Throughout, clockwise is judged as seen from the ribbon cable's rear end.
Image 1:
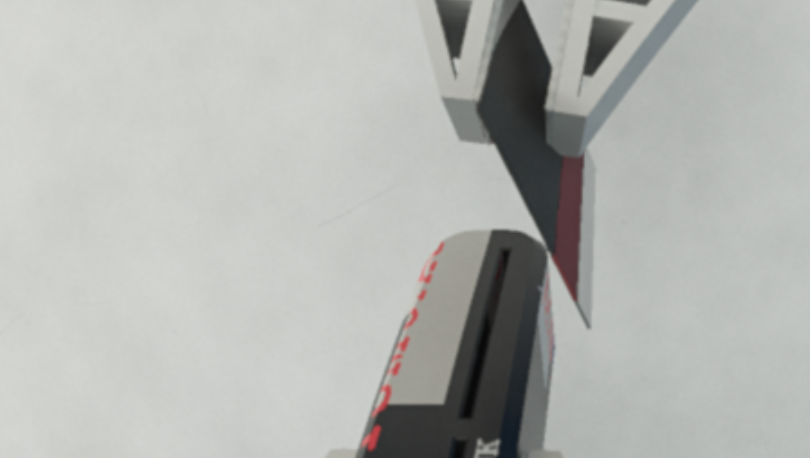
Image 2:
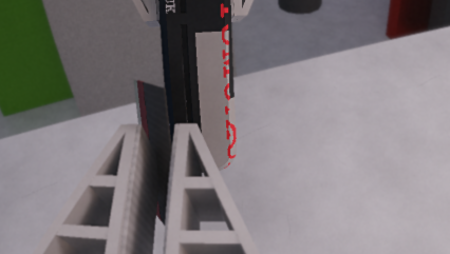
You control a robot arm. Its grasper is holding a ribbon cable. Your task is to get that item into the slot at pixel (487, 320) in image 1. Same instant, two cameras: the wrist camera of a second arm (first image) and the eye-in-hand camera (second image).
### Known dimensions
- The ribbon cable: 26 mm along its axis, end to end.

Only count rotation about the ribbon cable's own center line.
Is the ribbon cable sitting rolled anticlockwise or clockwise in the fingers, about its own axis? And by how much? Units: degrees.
Anticlockwise, 4°
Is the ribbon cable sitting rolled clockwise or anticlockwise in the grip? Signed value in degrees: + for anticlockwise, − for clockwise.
+4
